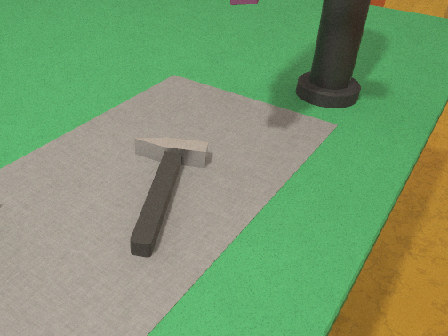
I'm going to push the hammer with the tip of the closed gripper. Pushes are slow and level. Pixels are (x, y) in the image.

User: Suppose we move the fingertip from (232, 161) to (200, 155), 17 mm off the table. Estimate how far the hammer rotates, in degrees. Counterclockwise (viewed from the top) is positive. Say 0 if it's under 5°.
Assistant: 0
